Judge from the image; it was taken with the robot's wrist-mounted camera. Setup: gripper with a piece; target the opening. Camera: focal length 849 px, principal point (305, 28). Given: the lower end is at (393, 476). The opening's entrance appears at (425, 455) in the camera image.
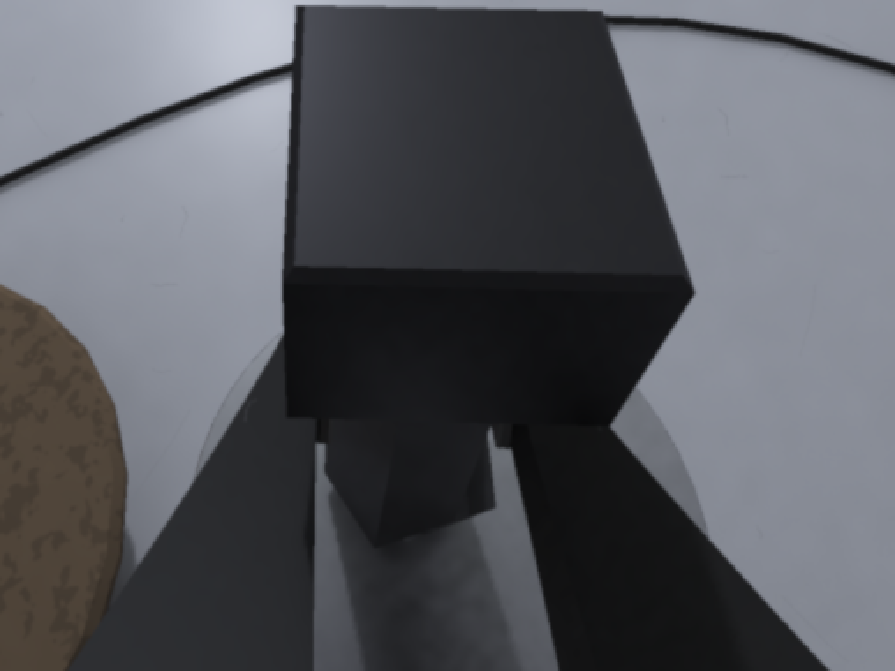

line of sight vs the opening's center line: 15 deg
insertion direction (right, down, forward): [0.06, 0.66, 0.75]
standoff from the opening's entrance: 1.1 mm
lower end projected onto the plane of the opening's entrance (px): (392, 478)
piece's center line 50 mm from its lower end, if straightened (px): (400, 372)
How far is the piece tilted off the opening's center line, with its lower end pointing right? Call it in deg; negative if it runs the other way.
-3
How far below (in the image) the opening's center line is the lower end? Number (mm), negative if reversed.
3.6
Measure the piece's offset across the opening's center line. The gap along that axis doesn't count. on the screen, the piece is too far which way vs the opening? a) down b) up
a
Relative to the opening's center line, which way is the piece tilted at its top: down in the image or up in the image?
up
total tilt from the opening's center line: 6 deg
